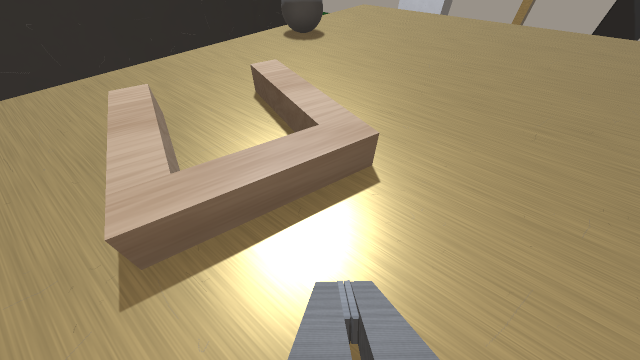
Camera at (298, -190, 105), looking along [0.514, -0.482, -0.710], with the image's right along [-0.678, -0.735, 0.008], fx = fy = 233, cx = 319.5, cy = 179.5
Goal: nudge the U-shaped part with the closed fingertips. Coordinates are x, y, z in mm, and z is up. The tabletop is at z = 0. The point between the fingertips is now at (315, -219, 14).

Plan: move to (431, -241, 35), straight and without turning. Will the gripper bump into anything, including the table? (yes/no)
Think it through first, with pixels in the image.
Path of the gripper's tip: (343, 290) to (234, 107)
Height above the table: 14 mm to 35 mm
After 55 mm, a finger hits the U-shaped part at (262, 178).
Answer: yes
